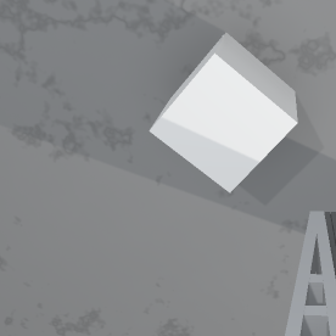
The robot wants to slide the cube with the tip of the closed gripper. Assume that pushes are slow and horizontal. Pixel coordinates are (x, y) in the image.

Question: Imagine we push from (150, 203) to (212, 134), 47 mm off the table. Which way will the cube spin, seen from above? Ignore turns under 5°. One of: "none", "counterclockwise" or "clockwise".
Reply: none
